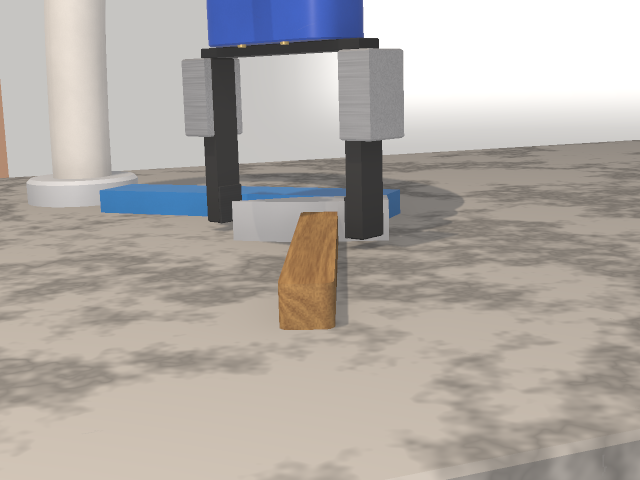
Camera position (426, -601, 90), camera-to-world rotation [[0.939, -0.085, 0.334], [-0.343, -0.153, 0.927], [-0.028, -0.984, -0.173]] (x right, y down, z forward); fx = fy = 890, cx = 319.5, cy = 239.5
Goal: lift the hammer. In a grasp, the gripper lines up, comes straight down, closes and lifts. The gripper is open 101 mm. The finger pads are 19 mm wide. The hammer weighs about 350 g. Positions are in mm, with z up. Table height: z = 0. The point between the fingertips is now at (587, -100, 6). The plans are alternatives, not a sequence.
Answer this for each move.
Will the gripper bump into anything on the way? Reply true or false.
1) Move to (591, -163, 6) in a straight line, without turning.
true
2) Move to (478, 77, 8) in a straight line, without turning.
true
